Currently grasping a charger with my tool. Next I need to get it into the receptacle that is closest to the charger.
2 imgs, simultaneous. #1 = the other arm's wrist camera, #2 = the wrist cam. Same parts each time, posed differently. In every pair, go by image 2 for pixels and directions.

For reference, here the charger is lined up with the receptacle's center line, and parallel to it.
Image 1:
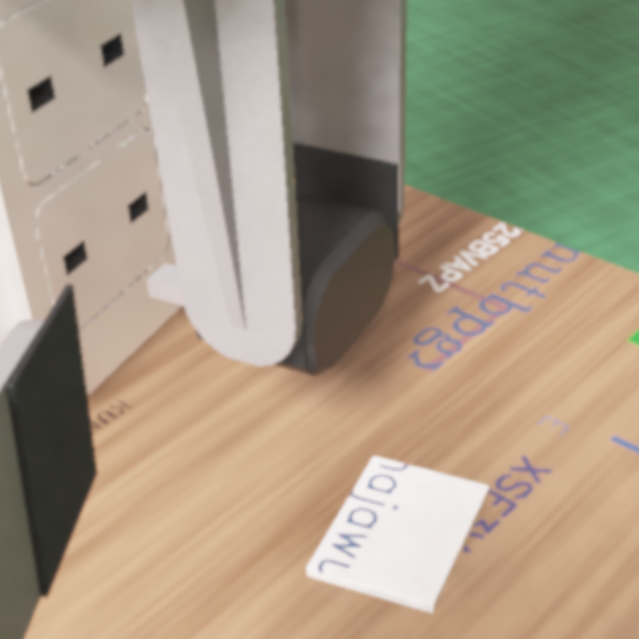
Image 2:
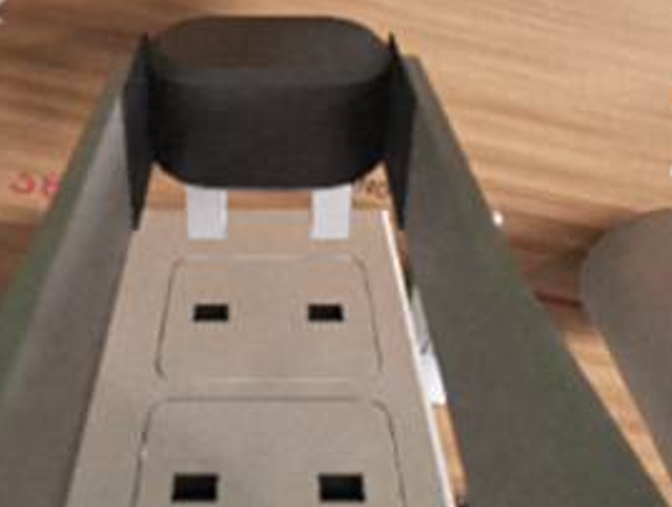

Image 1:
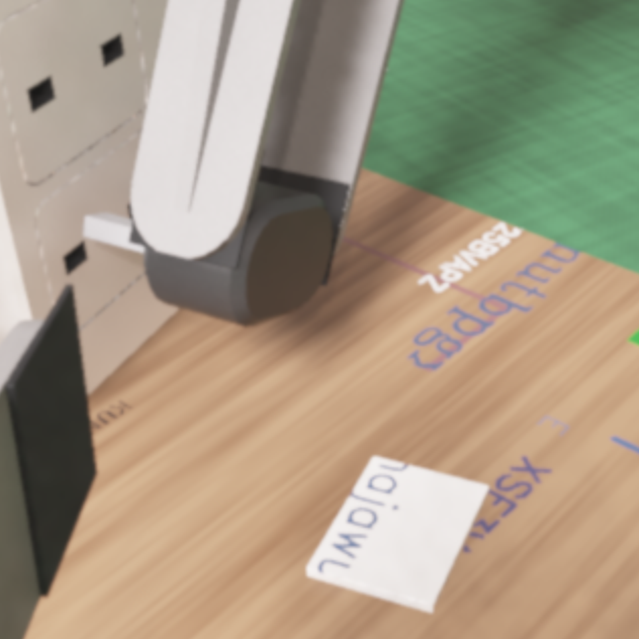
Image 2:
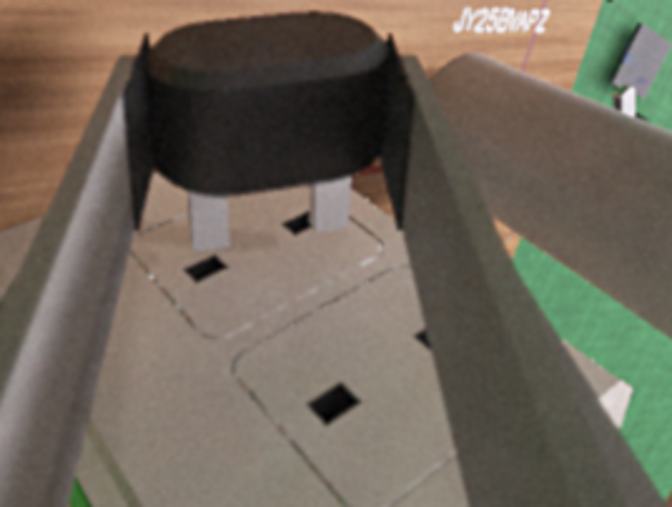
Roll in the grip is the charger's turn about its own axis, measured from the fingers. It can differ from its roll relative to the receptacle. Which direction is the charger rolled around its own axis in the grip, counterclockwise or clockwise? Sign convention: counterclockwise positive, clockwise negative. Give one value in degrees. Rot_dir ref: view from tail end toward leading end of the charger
13

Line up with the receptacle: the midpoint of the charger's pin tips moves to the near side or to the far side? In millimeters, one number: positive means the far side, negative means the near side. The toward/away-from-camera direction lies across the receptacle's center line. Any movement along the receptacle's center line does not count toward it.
3.8

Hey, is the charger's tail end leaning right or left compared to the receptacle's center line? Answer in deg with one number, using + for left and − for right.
1

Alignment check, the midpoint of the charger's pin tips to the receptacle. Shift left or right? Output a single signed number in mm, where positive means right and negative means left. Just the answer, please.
-2.7
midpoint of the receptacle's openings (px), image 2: (255, 244)
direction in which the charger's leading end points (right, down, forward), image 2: [0.01, 0.90, 0.43]
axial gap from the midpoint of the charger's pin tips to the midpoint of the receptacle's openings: 5.4 mm

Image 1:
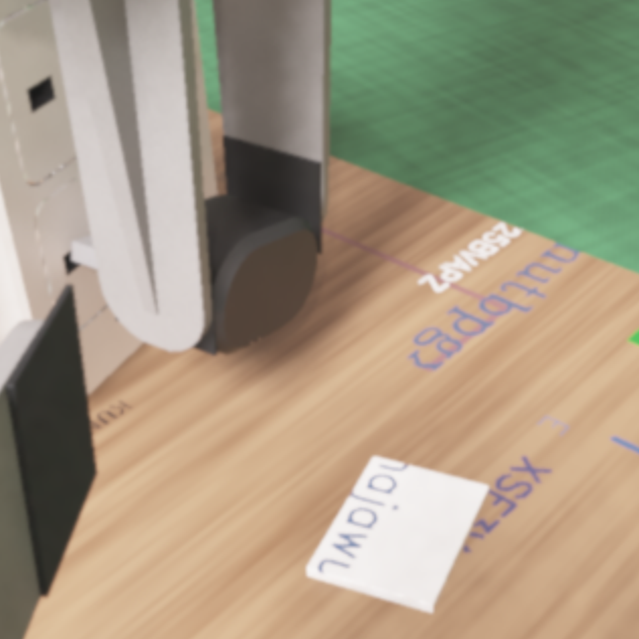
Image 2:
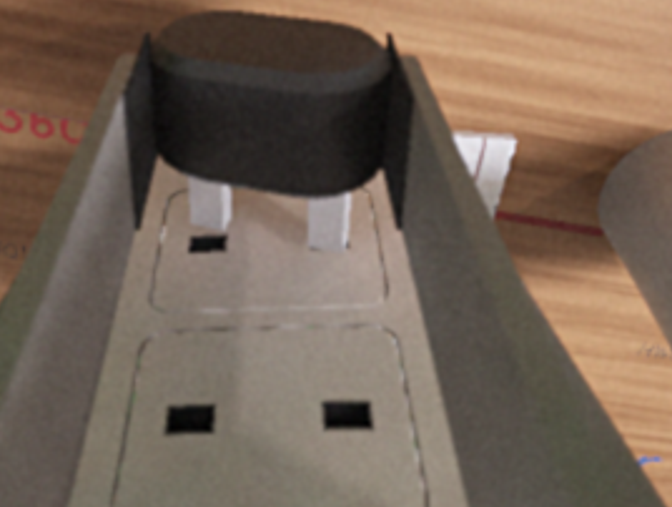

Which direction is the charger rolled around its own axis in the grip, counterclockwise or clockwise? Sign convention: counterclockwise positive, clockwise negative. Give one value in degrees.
-17

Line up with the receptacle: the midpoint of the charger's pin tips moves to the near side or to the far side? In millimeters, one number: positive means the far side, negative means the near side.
-0.3

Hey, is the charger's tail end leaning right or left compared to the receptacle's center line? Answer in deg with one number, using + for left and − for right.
-2

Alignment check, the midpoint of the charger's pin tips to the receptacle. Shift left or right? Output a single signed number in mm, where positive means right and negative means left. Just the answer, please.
0.0
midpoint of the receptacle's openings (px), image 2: (268, 242)
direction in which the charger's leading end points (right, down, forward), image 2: [0.00, 0.89, 0.45]
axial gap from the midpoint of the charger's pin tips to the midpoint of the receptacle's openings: 1.8 mm

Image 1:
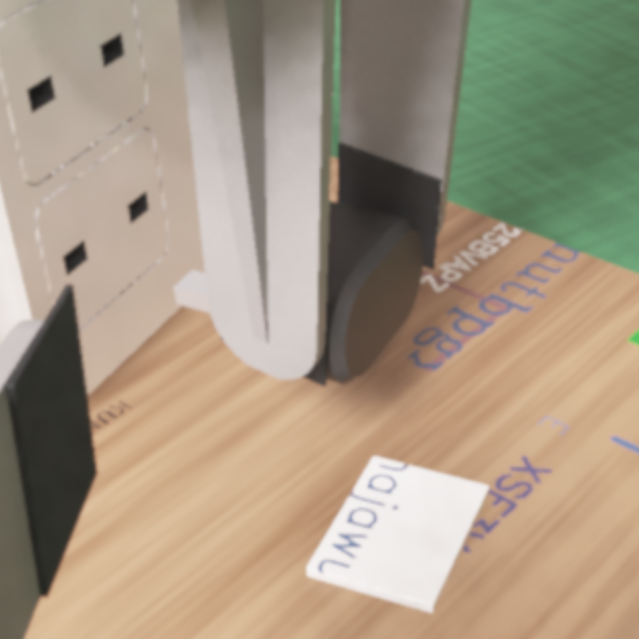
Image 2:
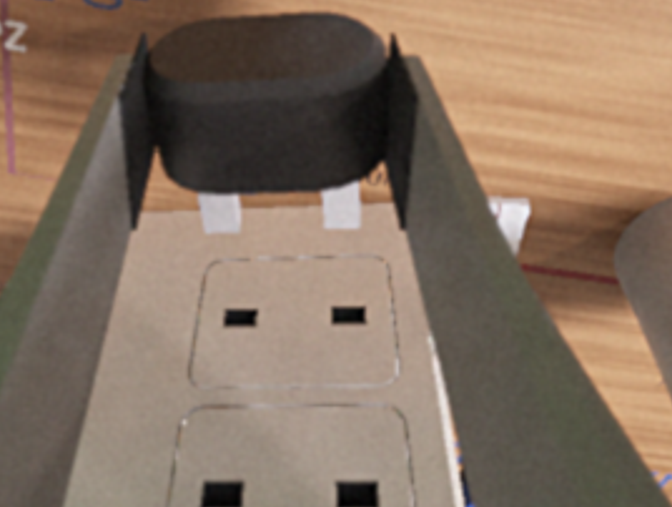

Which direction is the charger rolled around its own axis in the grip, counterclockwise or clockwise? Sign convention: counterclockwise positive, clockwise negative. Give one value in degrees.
-3

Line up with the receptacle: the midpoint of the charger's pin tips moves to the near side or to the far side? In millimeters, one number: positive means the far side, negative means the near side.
-0.1

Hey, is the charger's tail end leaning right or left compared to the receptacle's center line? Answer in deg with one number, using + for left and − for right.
0

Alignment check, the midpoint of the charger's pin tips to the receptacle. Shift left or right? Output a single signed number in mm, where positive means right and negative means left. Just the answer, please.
0.1
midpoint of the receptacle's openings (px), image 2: (294, 316)
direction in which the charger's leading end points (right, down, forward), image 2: [0.10, 0.84, 0.53]
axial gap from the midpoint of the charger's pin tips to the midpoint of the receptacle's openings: 25.4 mm
